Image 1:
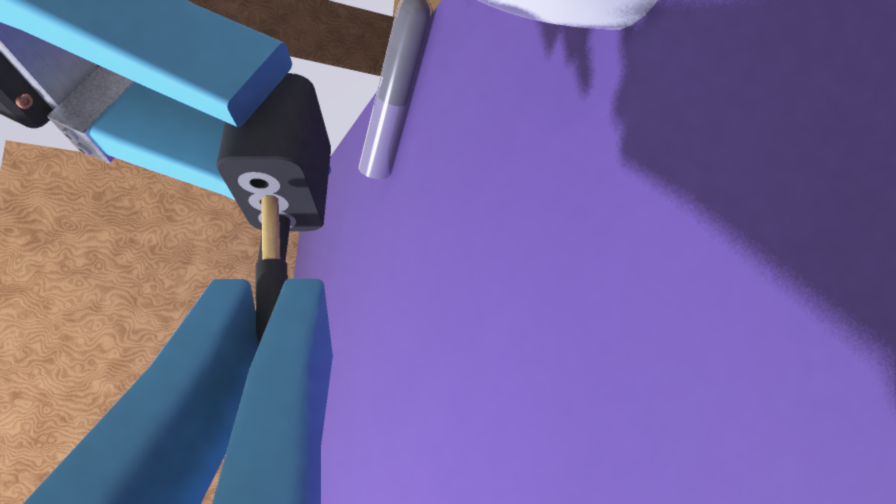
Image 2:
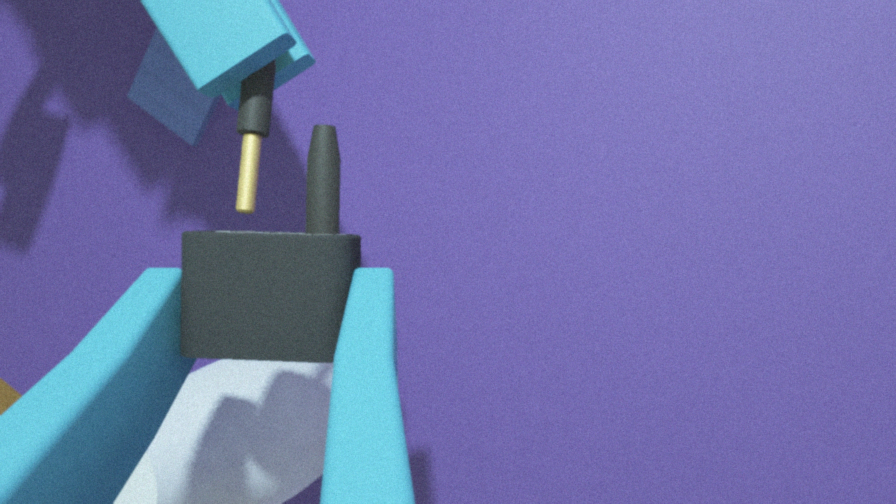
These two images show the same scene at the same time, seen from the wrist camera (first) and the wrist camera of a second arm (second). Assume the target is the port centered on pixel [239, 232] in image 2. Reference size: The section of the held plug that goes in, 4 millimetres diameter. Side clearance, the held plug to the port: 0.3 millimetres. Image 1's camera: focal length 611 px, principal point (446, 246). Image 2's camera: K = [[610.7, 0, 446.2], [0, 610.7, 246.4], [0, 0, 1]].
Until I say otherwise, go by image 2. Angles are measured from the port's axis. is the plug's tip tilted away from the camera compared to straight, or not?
no

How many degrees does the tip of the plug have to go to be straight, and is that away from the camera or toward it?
7°, away from the camera

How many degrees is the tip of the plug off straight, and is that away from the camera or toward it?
7°, toward the camera

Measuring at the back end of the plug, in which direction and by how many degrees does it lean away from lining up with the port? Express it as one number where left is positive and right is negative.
-5°

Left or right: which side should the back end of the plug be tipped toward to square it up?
Left

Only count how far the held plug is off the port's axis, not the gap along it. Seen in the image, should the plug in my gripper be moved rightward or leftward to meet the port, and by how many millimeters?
Leftward, 1.1 mm

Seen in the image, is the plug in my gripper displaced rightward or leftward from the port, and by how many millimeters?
Rightward, 1.1 mm

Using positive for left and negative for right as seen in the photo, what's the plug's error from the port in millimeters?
-1.1 mm

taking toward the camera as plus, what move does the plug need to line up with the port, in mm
+3.0 mm
